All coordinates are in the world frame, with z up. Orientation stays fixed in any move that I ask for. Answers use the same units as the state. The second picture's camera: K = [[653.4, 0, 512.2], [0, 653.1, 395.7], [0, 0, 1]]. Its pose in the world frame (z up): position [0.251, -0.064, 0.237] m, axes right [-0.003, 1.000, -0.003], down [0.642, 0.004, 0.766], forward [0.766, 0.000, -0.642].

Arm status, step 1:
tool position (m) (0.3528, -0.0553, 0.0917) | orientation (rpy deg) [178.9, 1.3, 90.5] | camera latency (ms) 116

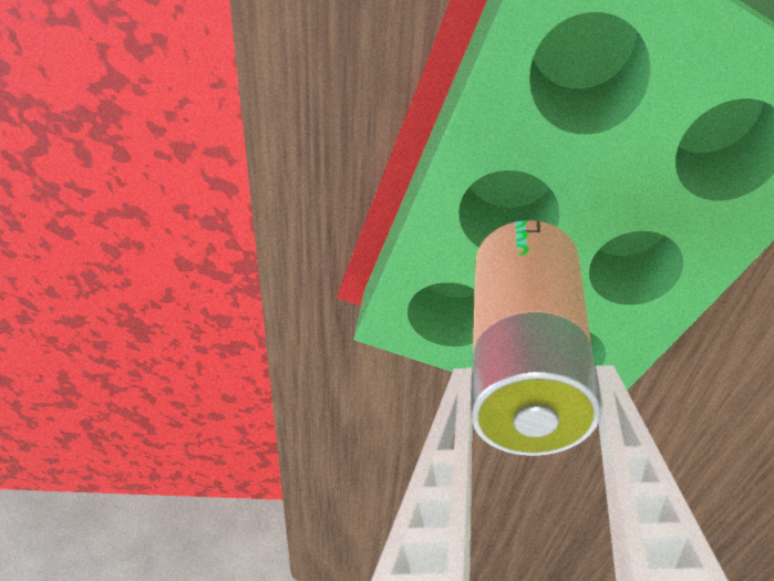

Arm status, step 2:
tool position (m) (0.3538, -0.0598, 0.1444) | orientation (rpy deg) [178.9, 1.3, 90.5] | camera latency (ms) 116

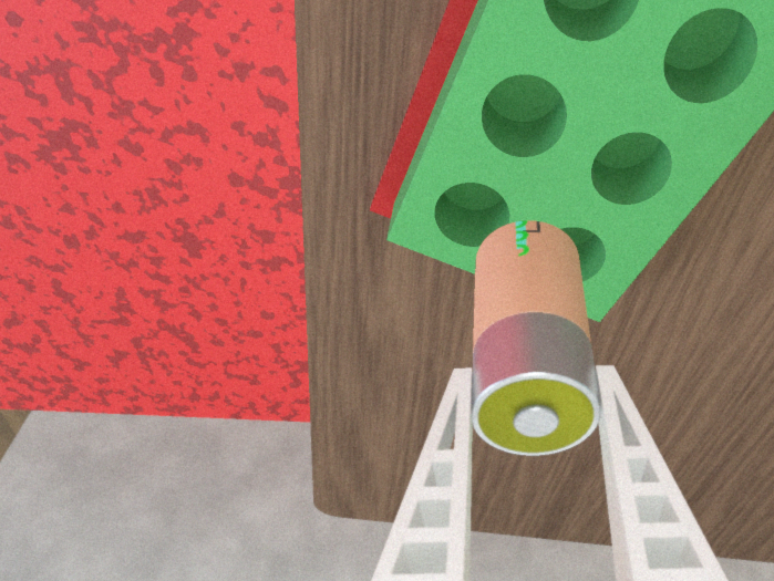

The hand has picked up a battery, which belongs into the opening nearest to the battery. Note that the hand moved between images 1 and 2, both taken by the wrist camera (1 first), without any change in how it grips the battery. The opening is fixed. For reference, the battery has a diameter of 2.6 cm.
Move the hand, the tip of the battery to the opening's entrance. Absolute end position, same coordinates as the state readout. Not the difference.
(0.3540, -0.0600, 0.0696)
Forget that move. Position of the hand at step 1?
(0.3528, -0.0553, 0.0917)
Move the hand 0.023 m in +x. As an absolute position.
(0.3768, -0.0598, 0.1444)
